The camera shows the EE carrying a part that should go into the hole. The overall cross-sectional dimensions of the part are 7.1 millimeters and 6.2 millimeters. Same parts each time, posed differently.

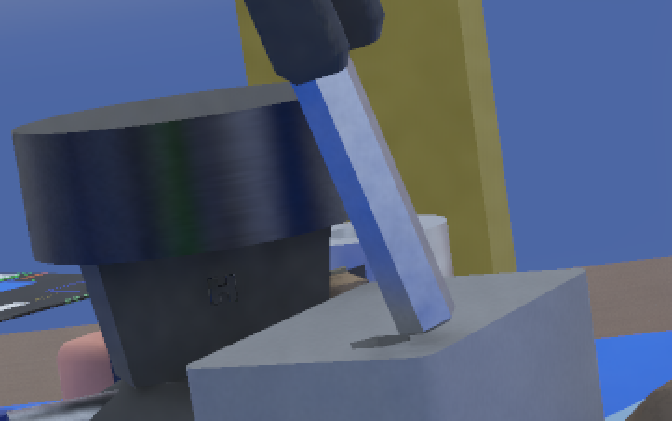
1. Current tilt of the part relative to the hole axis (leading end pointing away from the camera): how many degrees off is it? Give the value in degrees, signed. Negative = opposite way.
7

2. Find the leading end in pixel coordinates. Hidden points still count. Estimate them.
(429, 323)

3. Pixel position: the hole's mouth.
(380, 341)

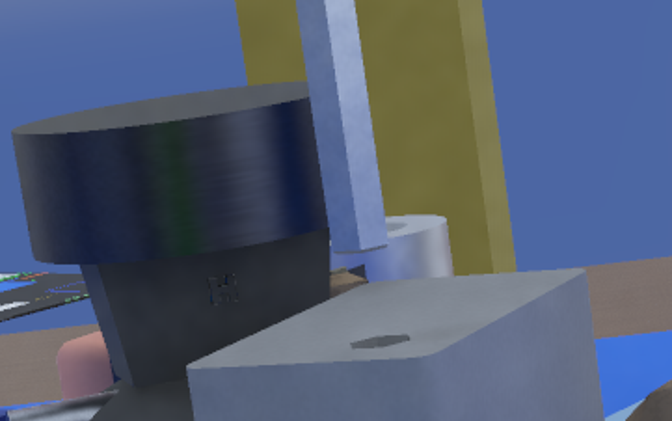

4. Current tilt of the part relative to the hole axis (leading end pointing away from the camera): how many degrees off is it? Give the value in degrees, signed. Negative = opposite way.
0

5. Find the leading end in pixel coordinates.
(361, 249)

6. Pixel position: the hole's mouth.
(380, 341)

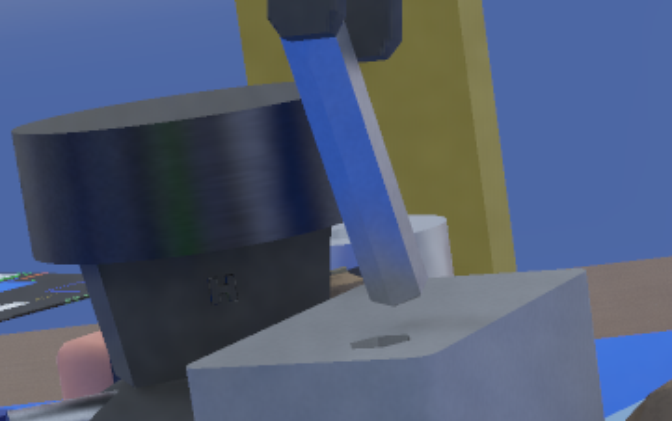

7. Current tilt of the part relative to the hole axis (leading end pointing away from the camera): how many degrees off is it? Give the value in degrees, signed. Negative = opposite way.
19

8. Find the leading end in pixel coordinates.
(400, 292)

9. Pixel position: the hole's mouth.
(380, 341)

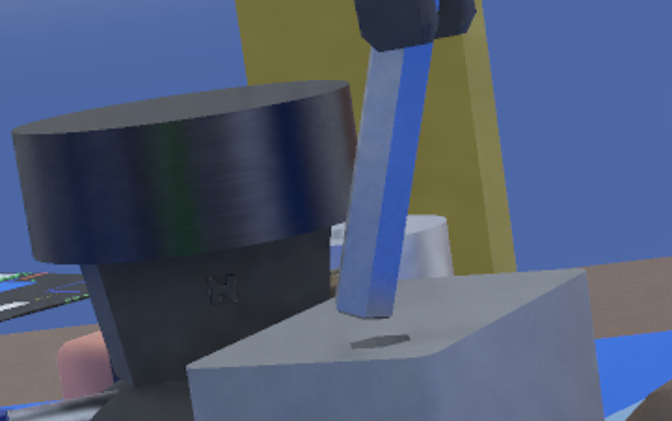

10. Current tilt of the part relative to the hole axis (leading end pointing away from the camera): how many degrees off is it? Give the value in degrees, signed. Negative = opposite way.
8

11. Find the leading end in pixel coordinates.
(362, 311)

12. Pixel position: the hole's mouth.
(380, 341)

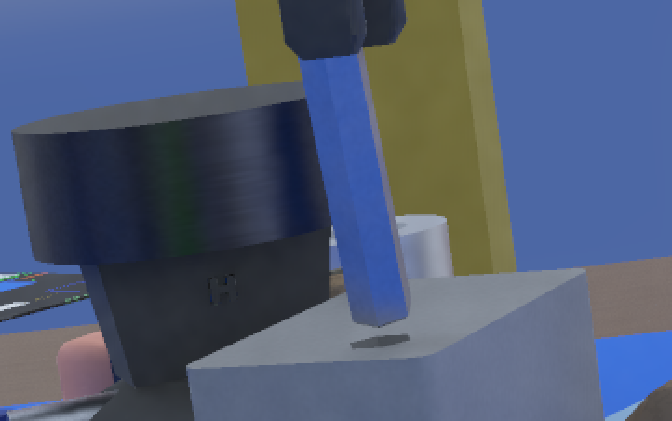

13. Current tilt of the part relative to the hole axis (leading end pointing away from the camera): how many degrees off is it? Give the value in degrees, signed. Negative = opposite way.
16

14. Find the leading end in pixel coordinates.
(383, 314)

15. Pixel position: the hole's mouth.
(380, 341)

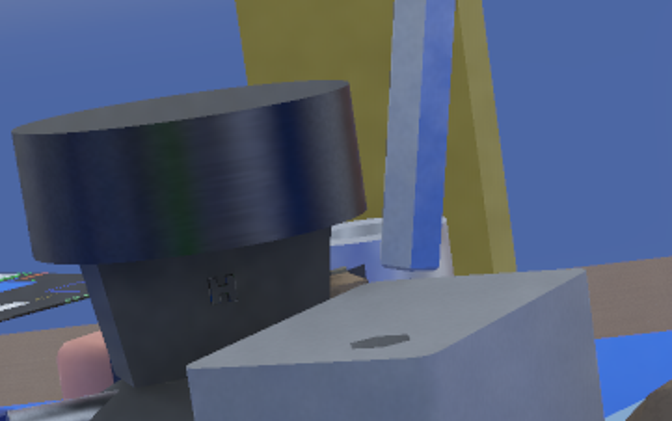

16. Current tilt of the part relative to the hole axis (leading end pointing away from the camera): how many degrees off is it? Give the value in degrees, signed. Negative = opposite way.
1

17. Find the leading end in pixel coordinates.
(409, 266)

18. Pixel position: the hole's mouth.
(380, 341)
